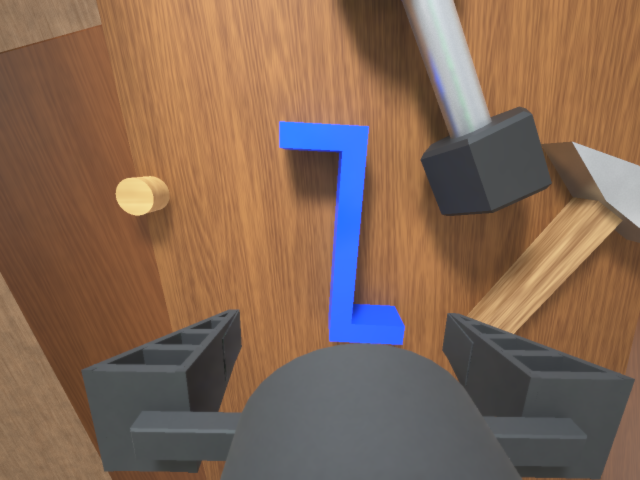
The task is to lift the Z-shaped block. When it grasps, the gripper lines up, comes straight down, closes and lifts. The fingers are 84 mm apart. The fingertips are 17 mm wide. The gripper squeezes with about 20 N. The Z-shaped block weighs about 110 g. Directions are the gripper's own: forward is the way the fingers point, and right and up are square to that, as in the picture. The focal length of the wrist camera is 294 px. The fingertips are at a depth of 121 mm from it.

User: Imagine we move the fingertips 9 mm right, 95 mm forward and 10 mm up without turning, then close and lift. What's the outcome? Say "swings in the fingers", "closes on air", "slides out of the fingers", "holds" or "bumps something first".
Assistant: holds

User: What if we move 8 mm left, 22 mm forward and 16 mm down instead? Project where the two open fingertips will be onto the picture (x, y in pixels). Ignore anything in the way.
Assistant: [237, 332] and [405, 335]

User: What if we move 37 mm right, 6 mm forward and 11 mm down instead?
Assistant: [329, 343] and [519, 346]
